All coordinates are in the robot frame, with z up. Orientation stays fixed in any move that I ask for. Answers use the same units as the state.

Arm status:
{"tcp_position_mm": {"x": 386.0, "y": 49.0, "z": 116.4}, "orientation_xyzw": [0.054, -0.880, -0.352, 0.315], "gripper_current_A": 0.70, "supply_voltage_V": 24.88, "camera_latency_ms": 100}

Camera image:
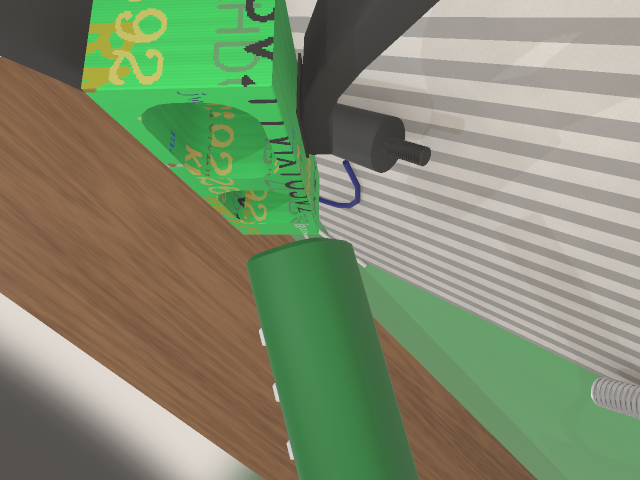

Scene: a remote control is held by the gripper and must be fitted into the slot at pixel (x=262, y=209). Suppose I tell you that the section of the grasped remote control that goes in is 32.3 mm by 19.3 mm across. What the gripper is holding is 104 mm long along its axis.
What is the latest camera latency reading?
100 ms
